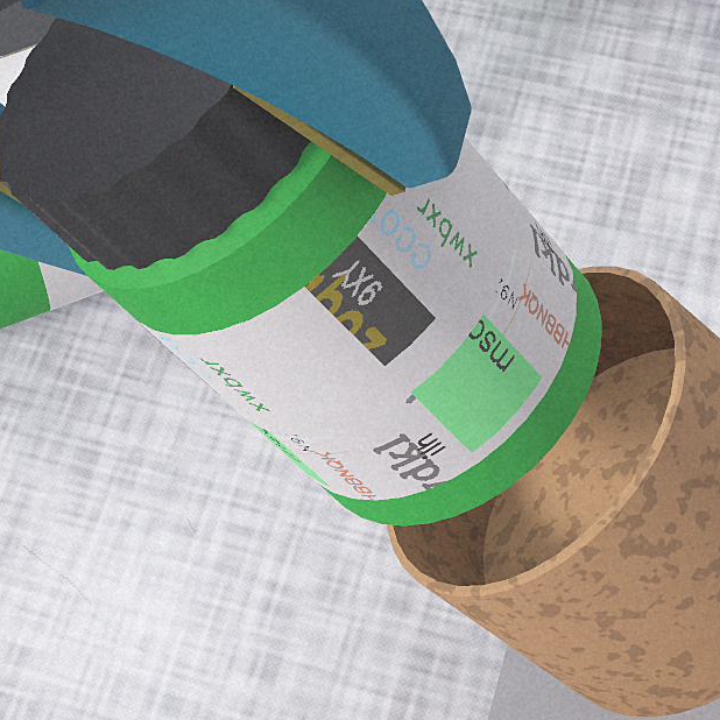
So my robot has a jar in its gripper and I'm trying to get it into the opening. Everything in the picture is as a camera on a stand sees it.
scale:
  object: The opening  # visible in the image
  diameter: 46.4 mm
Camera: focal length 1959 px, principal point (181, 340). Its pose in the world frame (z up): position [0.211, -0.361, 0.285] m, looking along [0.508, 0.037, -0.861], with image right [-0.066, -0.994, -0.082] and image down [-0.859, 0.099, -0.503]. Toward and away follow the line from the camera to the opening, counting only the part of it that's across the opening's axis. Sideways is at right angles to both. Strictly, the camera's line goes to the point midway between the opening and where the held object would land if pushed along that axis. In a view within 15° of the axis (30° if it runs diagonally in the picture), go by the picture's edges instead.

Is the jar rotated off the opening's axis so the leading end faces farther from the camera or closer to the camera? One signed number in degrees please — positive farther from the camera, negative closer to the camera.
+7
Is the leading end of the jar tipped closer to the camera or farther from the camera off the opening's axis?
Farther
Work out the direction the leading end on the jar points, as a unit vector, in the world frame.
[-0.23, -0.53, -0.82]
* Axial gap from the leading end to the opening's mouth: 10.2 mm
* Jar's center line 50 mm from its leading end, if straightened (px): (175, 168)
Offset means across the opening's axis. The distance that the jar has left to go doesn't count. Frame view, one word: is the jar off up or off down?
down
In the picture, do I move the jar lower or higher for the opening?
Move it higher in the picture.
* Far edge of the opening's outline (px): (445, 363)
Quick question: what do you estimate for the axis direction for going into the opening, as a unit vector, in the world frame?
[-0.26, -0.65, -0.71]
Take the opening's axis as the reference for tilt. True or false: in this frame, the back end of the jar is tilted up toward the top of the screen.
True
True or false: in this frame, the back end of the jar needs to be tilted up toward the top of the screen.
False
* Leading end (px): (460, 389)
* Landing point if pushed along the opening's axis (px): (512, 429)
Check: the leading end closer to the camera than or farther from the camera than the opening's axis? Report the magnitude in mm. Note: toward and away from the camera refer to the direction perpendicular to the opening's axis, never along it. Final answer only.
Farther, 1.4 mm
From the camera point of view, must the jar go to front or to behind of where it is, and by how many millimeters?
To front, 1.4 mm
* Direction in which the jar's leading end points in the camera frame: [0.61, 0.55, 0.57]
